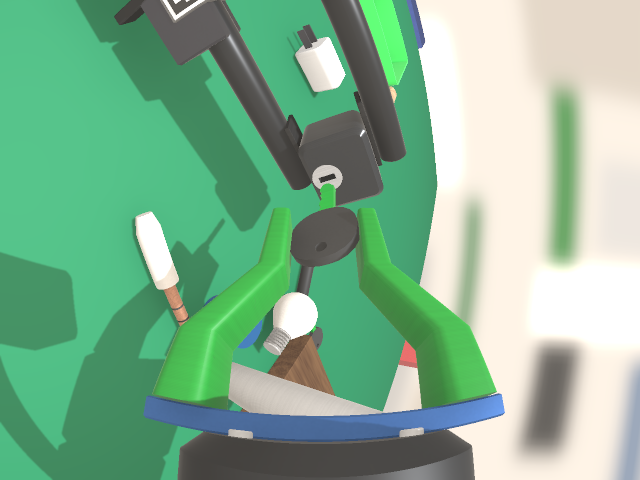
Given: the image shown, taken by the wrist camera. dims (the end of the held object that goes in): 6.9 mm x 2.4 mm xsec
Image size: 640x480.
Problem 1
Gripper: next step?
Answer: It's lined up and straight, so slide it straight in.
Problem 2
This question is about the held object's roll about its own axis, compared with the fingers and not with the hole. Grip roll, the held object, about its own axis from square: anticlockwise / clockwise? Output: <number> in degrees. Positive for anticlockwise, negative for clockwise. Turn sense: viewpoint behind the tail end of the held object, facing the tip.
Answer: 22
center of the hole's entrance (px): (327, 178)
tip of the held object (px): (326, 186)
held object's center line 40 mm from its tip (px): (322, 257)
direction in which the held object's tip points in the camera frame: [0.05, -0.68, 0.73]
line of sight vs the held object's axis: 32°
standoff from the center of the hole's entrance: 7 mm
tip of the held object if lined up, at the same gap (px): (326, 186)
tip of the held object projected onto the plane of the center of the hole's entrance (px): (327, 178)
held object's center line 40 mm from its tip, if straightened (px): (322, 257)
